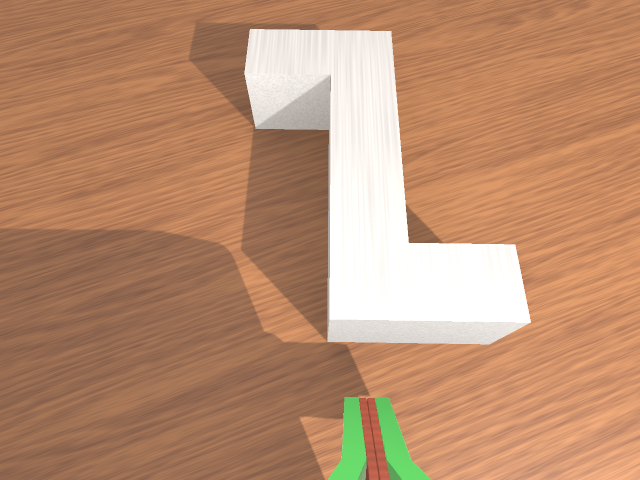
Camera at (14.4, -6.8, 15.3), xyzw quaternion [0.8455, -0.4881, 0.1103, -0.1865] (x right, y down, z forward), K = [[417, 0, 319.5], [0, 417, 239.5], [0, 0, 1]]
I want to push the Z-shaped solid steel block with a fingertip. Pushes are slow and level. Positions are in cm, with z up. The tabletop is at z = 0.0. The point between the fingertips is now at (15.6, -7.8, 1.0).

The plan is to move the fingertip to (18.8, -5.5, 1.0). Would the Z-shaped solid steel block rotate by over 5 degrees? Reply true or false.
false

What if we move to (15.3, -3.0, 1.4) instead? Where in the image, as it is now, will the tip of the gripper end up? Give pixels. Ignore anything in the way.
(230, 345)
